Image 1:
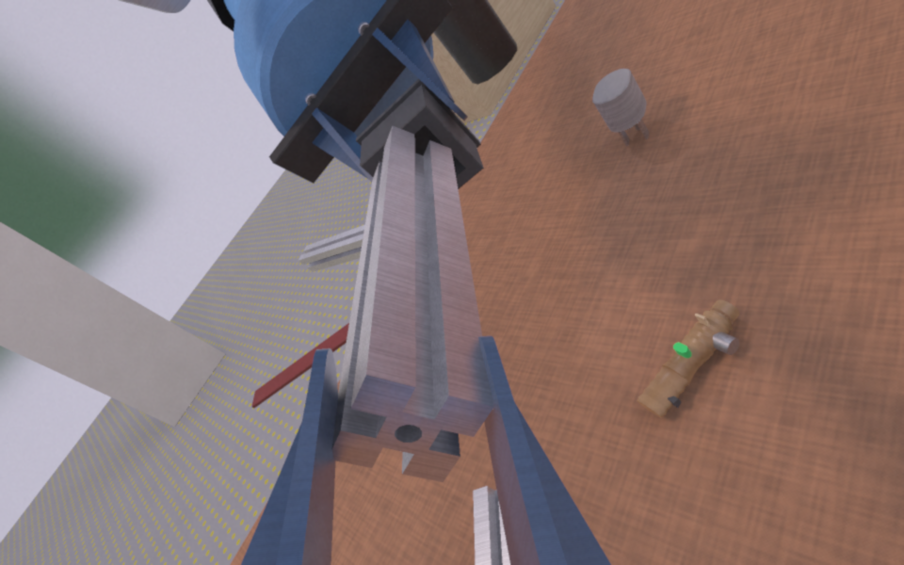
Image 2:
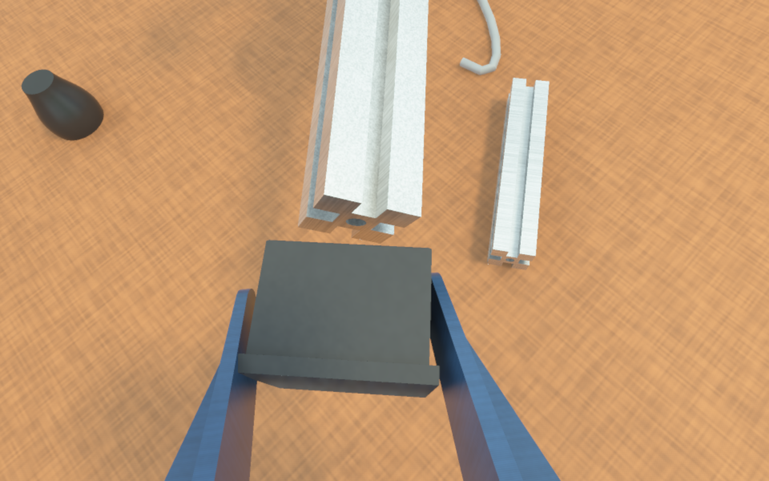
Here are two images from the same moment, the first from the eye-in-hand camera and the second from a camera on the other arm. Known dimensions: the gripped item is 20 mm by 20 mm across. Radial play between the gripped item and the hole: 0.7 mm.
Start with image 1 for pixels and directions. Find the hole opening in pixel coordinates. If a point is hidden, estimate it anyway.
[422, 167]
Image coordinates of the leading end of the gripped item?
[411, 165]
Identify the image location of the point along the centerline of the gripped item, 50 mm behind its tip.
[410, 243]
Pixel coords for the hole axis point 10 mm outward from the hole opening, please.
[424, 180]
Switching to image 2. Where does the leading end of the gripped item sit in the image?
[356, 222]
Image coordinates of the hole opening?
[355, 270]
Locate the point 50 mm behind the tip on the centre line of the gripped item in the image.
[372, 32]
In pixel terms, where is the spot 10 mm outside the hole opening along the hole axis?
[359, 228]
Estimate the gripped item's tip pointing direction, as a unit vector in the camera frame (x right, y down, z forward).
[-0.06, 0.95, -0.32]
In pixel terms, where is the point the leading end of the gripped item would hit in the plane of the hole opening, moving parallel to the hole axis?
[352, 259]
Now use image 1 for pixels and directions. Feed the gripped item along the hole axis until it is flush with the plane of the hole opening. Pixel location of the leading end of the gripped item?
[410, 154]
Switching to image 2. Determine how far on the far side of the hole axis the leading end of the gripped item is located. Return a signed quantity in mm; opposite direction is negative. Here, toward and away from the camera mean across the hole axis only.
-6
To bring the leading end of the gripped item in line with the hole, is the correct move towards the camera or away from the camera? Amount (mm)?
Away, 6 mm
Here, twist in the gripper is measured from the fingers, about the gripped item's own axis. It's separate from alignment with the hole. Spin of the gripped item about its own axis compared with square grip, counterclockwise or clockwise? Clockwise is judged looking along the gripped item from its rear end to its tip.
Clockwise
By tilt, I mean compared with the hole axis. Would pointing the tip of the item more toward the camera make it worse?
No
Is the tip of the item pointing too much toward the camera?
No
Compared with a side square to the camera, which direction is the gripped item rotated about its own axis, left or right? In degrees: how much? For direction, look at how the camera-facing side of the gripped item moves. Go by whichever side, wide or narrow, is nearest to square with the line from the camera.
Right, 19 degrees
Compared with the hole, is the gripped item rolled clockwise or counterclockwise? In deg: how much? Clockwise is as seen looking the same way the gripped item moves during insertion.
Counterclockwise, 26 degrees
